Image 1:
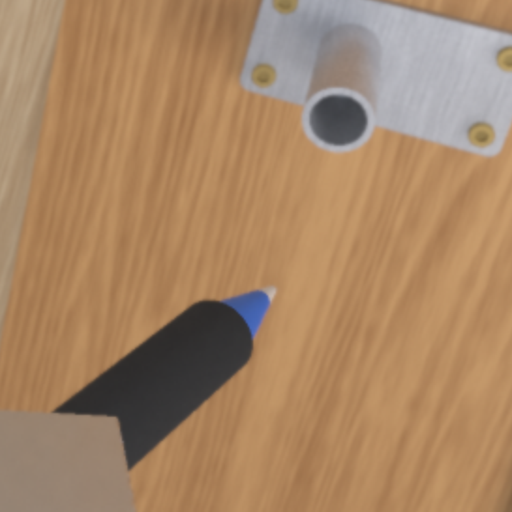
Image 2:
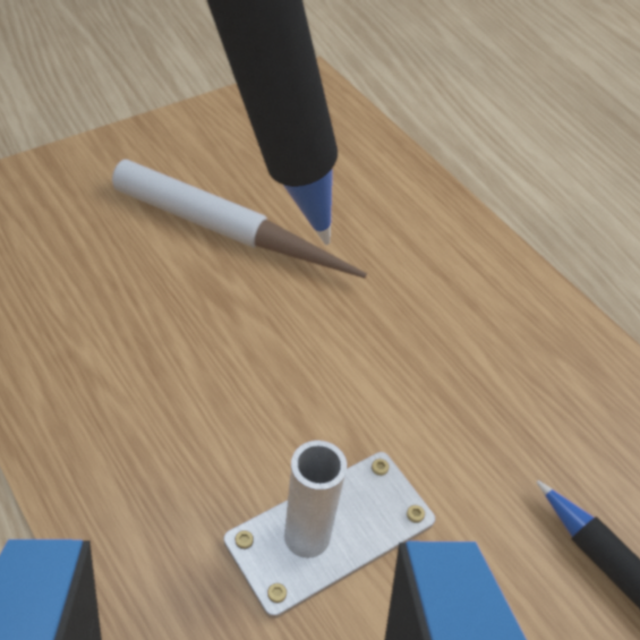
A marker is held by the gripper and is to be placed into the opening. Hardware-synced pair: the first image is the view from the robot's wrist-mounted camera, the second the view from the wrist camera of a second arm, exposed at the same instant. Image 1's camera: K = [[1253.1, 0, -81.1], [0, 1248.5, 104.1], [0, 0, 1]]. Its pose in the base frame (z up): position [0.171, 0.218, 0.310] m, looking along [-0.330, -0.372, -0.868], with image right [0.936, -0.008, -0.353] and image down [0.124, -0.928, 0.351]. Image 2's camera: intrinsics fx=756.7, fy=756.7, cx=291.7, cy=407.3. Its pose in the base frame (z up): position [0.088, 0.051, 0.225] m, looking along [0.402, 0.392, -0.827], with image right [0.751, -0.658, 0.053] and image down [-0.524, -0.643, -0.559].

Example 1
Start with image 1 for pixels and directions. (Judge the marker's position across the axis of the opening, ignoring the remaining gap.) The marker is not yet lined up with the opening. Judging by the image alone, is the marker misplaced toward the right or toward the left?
Toward the left
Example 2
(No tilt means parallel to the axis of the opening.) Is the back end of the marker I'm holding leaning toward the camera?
Yes.
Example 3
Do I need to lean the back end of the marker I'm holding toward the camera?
No.
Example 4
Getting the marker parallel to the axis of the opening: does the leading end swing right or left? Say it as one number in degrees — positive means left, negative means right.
17
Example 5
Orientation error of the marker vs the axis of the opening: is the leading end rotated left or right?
Right
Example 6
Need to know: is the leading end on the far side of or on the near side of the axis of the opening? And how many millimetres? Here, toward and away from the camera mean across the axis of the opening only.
Near side, 1.9 mm
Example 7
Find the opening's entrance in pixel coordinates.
(338, 120)
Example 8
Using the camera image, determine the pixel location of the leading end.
(272, 289)
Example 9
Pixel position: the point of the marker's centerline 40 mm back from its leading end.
(153, 389)
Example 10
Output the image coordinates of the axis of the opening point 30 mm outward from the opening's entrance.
(328, 176)
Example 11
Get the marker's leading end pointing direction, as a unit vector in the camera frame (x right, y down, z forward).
[0.61, -0.22, 0.76]
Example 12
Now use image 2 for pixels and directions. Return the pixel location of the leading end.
(327, 242)
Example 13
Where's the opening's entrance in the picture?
(319, 464)
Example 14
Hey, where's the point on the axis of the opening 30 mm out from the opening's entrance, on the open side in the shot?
(329, 400)
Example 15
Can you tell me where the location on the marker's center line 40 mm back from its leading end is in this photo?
(270, 50)
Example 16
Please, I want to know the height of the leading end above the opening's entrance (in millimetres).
81.3 mm
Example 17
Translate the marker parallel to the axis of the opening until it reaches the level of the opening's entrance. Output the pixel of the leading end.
(299, 469)
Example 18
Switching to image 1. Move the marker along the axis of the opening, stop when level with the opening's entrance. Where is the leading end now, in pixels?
(314, 107)
